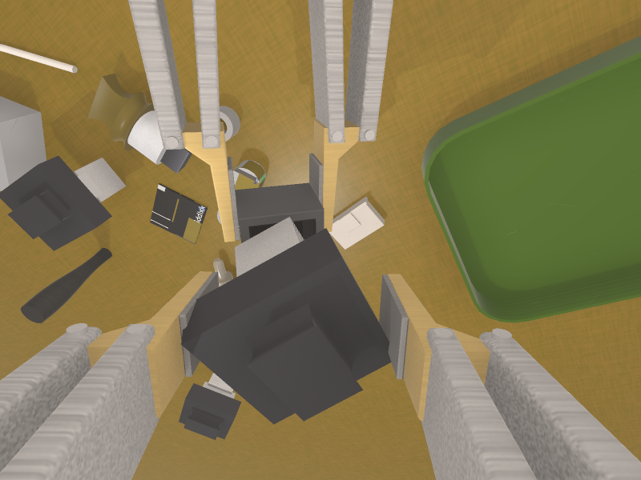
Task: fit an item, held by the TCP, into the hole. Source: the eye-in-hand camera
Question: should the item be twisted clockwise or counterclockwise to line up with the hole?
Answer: clockwise
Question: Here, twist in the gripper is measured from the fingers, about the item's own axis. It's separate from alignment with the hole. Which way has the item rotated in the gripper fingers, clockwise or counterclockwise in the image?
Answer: Counterclockwise
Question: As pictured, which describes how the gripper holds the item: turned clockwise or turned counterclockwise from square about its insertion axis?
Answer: It's held turned counterclockwise from square.
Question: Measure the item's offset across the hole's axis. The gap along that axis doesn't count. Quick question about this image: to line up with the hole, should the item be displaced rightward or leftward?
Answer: It should be displaced rightward.
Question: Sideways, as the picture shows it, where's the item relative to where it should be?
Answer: Too far left
